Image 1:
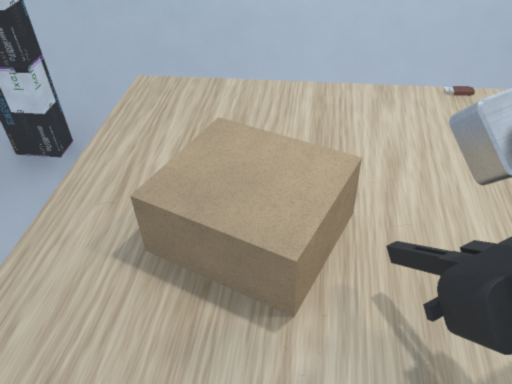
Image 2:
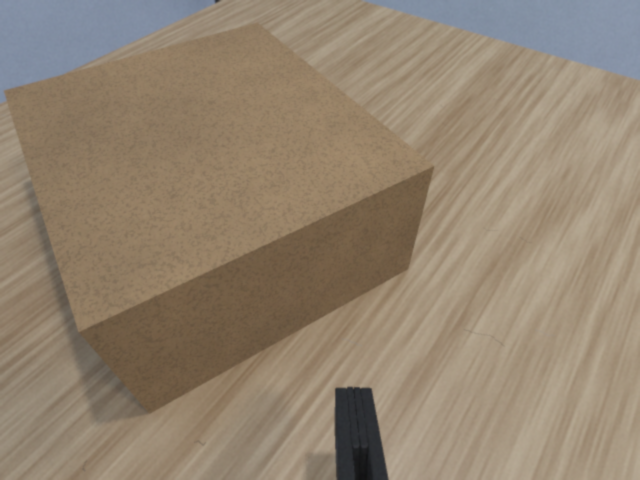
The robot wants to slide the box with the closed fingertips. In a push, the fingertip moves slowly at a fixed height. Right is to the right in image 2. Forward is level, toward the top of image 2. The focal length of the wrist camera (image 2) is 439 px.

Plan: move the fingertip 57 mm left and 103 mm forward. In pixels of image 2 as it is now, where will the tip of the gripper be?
(224, 191)

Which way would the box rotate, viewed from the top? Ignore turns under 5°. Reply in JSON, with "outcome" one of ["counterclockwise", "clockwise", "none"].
{"outcome": "none"}
